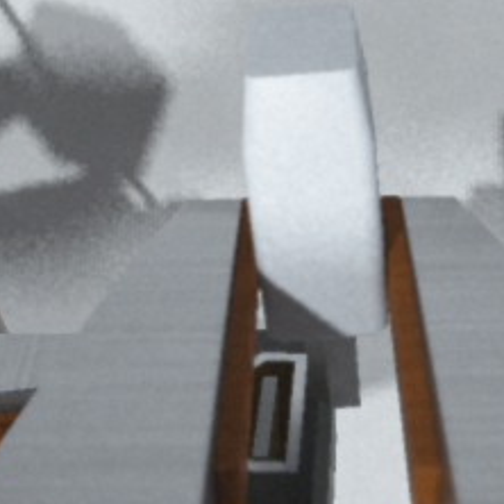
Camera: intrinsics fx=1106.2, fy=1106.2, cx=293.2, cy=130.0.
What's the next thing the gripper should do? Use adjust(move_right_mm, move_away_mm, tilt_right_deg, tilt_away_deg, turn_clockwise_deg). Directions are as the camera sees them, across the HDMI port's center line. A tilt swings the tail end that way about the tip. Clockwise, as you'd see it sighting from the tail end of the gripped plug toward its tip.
adjust(-6.6, -3.4, 4, 1, 3)

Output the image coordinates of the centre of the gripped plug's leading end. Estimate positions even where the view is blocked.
(334, 360)

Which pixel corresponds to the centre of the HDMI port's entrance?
(265, 408)

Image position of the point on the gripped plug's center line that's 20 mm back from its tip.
(315, 177)

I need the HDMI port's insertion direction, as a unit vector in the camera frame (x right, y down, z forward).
[0.02, 0.90, 0.43]

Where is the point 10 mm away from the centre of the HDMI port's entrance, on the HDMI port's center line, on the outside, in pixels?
(261, 319)

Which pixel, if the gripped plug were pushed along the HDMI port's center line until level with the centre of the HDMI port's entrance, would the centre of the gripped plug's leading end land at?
(334, 383)

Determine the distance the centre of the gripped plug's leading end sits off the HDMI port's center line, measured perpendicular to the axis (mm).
7
